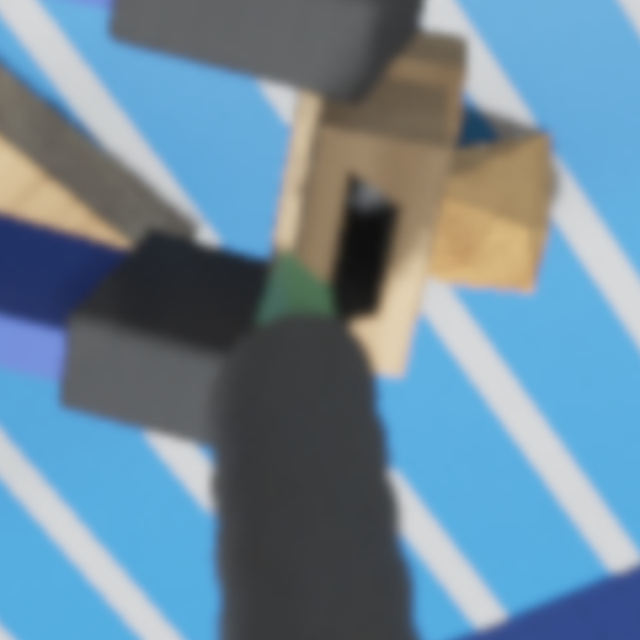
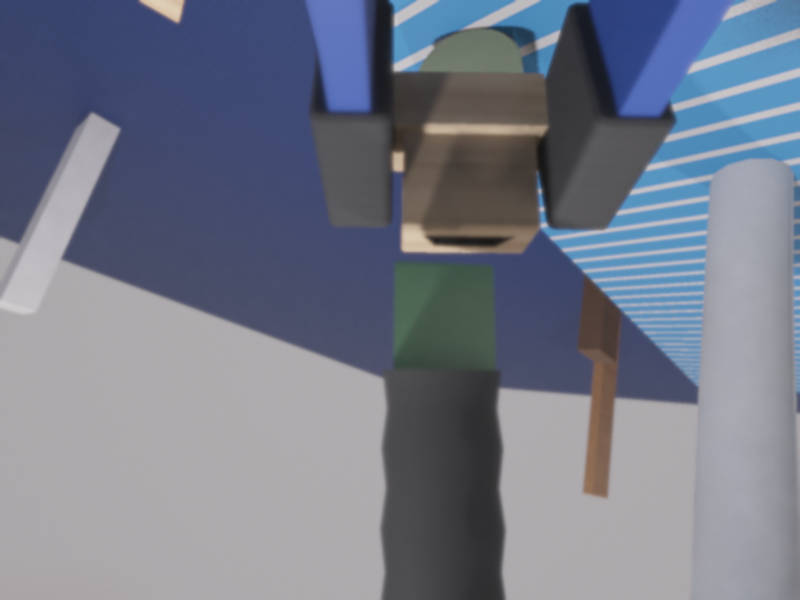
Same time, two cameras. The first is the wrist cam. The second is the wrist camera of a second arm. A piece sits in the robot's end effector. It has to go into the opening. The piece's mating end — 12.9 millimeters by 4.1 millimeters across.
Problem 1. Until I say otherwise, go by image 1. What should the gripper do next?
Swing the piece's rear end 5° left, pivoting on its tip. Roll it 7° counterclockwise, as seen from its rear end. Move the piece 5.5 mm right and 3.7 mm toward the camera. Then guide it straight in.
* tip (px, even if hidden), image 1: (283, 327)
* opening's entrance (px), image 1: (362, 257)
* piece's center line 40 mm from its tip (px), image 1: (314, 603)
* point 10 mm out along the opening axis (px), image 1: (360, 311)
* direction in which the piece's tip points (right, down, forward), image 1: [-0.11, -0.50, 0.86]
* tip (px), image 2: (441, 266)
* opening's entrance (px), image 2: (467, 241)
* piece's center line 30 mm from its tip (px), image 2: (442, 508)
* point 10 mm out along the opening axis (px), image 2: (468, 308)
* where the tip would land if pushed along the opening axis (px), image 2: (440, 227)
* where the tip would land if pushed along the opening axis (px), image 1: (286, 297)
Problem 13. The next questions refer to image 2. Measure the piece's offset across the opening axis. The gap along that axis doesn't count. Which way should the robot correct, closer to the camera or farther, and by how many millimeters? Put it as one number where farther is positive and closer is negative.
+5.5 mm
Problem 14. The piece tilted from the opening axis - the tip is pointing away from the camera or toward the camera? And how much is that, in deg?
toward, 5°
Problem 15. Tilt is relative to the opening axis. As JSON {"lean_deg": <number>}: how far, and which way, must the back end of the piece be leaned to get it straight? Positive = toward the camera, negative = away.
{"lean_deg": 5}
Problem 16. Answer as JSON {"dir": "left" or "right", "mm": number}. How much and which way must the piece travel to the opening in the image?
{"dir": "right", "mm": 3.6}
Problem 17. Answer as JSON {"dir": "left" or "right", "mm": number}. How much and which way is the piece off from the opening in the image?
{"dir": "left", "mm": 3.6}
